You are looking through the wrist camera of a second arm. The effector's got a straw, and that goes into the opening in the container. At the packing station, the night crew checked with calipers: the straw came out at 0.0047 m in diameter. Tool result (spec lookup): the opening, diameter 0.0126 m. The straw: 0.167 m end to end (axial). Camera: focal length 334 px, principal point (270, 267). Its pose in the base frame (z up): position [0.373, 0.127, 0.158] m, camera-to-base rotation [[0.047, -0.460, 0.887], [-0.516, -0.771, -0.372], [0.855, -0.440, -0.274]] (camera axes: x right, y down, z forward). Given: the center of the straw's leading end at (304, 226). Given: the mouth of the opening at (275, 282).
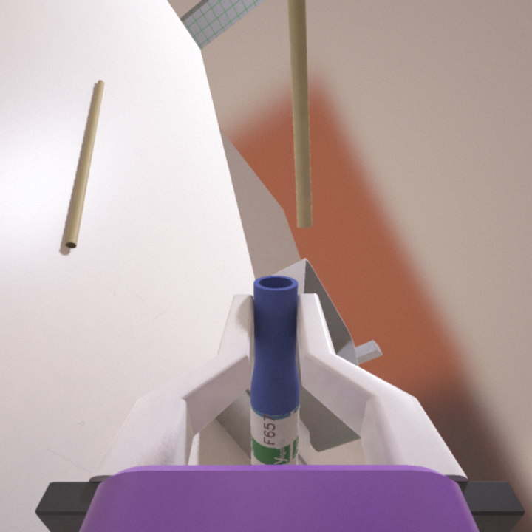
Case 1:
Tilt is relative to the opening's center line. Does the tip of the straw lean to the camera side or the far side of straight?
It leans to the far side, by 3°.
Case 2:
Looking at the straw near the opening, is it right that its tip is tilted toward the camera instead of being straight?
No
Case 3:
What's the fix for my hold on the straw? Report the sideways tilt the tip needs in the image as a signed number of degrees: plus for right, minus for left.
-4°
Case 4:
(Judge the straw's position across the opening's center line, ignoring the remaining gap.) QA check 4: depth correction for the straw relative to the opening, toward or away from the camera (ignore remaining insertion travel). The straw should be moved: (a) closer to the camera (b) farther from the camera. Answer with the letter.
b
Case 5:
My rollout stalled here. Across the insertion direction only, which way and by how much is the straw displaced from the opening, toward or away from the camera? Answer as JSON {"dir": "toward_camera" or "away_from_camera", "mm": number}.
{"dir": "toward_camera", "mm": 7}
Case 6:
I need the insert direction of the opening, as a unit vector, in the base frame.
[-0.18, -0.85, -0.50]
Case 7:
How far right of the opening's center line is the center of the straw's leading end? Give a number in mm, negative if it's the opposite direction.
10
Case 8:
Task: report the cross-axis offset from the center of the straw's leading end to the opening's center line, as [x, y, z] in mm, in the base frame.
[7.2, 3.7, -8.9]
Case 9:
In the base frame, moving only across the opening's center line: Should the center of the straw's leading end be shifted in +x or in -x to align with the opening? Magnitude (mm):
7 mm +x
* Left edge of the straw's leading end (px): (297, 226)
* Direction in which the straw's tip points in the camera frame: [0.07, 0.94, 0.34]
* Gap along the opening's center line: 22 mm
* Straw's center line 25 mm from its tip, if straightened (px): (307, 143)
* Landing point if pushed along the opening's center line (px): (302, 290)
